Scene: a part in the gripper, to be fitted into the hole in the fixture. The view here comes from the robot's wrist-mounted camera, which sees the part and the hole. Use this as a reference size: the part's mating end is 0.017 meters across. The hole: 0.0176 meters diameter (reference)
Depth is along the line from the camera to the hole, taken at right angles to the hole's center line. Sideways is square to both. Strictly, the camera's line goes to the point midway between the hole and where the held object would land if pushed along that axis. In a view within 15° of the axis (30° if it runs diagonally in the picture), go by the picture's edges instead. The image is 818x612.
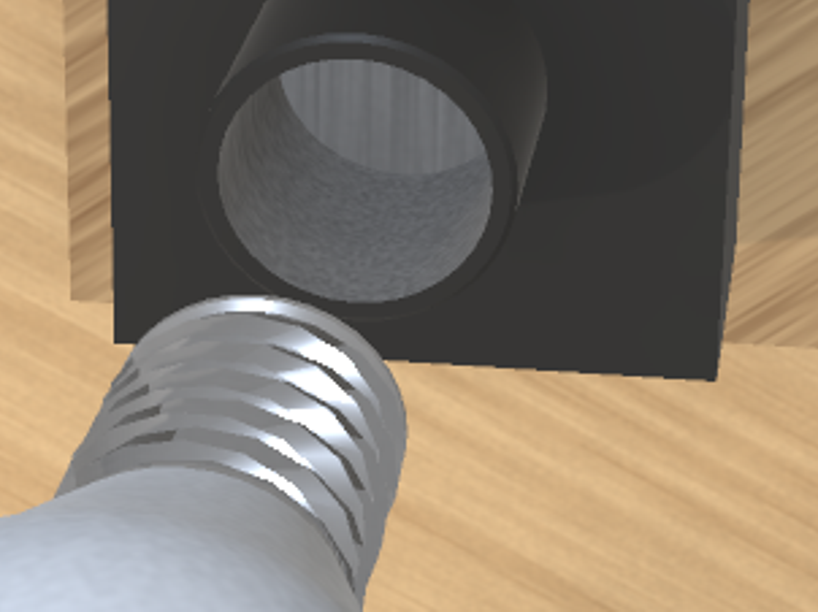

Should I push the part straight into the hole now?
Yes. It's lined up and straight, so guide it straight in.
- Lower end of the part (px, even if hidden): (262, 418)
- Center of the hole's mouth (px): (355, 182)
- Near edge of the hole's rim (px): (400, 68)
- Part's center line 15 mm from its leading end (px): (193, 587)
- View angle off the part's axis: 36°
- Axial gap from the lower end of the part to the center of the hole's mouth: 26.6 mm
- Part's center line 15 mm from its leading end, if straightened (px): (194, 587)
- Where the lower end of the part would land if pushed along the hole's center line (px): (356, 182)
